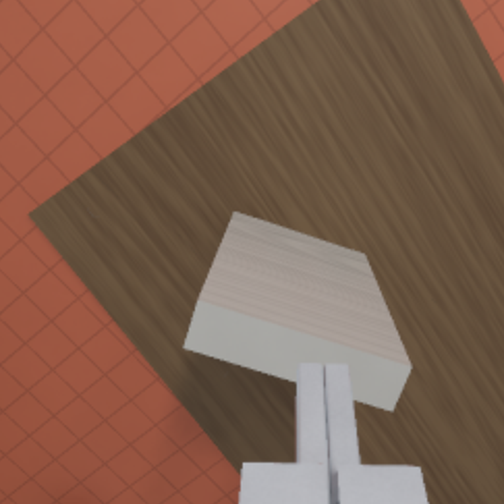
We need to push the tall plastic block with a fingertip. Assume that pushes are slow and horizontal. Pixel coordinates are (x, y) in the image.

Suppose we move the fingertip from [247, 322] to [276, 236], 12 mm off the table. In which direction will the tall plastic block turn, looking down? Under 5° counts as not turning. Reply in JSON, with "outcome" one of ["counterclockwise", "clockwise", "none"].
{"outcome": "clockwise"}
